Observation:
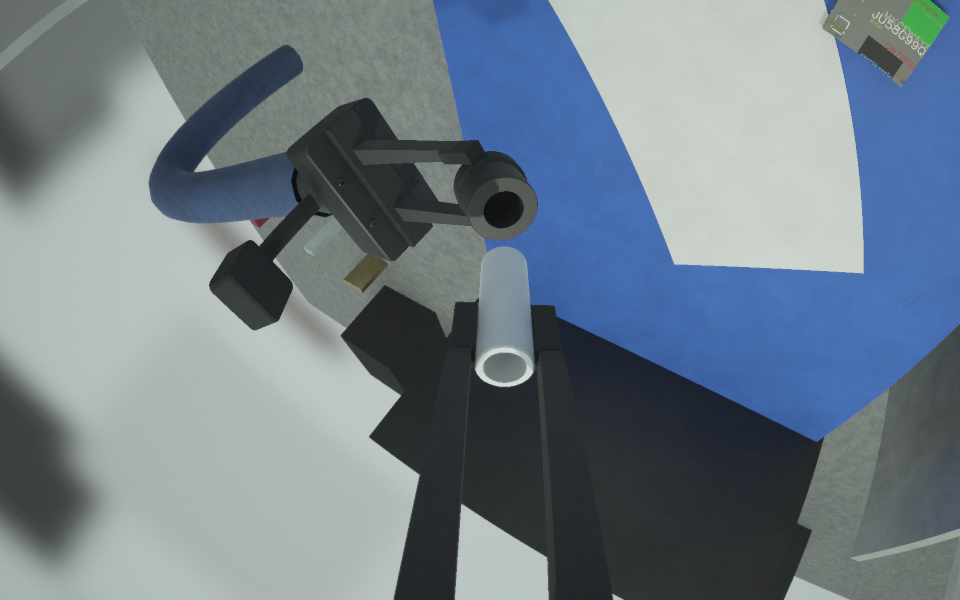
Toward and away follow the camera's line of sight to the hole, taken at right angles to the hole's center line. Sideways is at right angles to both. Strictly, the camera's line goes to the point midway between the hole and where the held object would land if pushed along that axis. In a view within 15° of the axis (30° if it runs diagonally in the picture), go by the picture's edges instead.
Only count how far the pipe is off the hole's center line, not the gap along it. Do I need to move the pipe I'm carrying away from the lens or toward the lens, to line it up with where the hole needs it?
I need to move it toward the lens.

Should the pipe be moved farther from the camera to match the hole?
No

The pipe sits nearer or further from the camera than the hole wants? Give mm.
Further, 4.8 mm.

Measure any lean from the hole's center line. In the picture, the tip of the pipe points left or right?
right

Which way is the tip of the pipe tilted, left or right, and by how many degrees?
Right, 13 degrees

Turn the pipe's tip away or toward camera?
toward

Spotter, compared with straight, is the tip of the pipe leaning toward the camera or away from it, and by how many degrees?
Away from the camera, 6°

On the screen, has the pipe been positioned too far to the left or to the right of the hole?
It has been positioned too far to the left.
